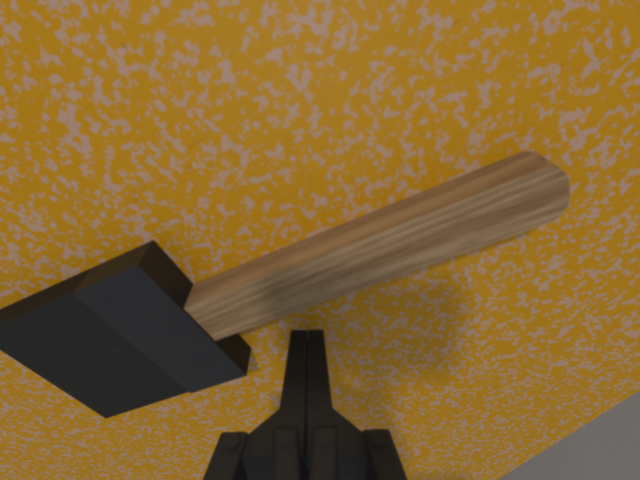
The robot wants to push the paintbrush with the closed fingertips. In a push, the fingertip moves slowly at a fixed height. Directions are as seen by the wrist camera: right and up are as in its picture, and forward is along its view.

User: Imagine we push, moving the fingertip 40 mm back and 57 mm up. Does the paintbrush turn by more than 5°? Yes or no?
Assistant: Yes

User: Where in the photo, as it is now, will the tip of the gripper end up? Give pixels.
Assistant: [303, 187]

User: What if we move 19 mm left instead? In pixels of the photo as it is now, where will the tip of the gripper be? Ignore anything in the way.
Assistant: [258, 348]
